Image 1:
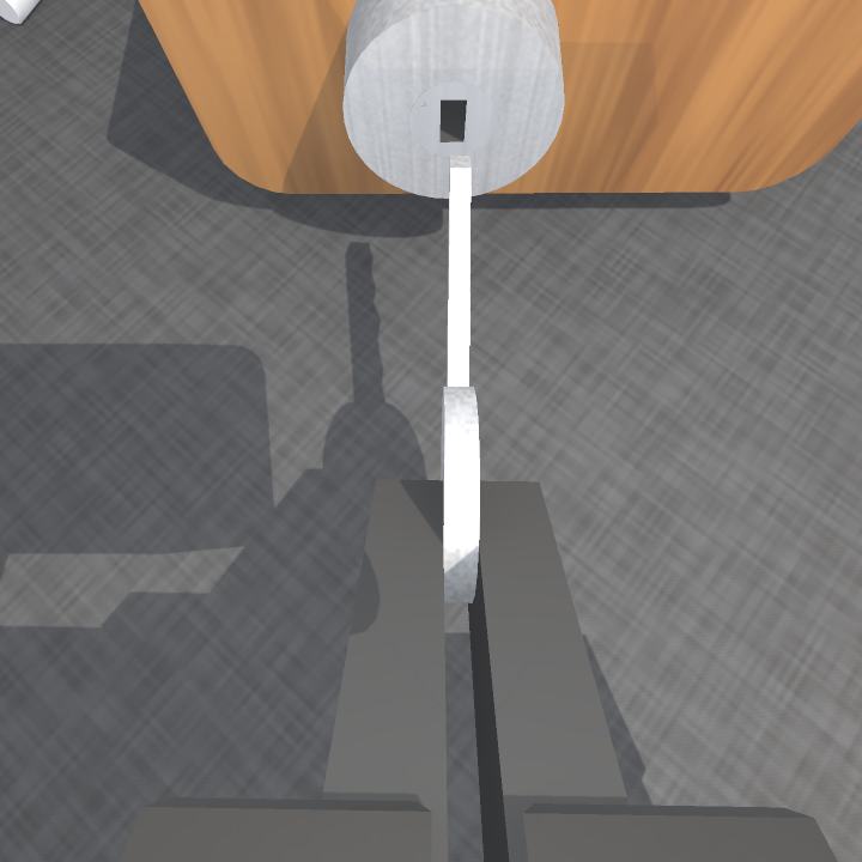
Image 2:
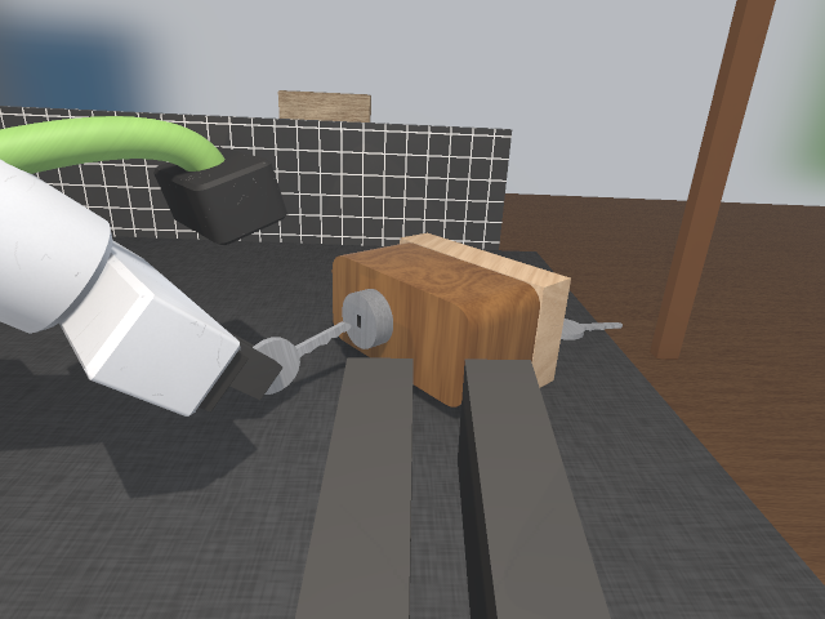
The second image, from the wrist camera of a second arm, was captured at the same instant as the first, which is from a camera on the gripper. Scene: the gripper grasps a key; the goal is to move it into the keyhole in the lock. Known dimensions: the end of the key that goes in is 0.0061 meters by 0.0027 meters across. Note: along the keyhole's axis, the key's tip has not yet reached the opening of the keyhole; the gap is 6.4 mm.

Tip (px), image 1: (459, 159)
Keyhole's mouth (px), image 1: (452, 121)
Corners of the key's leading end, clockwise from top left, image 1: (449, 155), (470, 155), (469, 163), (449, 163)
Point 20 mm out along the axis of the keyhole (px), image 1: (455, 245)
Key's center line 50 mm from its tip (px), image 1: (455, 531)
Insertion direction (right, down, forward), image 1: [0.00, -0.96, 0.28]
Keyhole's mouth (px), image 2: (358, 321)
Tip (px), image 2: (349, 324)
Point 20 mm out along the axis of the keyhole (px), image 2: (326, 330)
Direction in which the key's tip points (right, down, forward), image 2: [0.75, -0.41, 0.52]
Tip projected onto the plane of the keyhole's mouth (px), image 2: (359, 321)
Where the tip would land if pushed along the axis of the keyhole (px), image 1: (458, 122)
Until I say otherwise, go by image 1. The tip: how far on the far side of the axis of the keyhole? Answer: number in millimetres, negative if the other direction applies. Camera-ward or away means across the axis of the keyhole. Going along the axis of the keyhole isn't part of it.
0.2
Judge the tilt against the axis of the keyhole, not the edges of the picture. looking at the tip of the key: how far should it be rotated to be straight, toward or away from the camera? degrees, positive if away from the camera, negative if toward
+12°
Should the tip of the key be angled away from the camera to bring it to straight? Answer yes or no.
yes
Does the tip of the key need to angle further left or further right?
Further left
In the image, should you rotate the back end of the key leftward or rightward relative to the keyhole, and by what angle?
Rightward, 2°
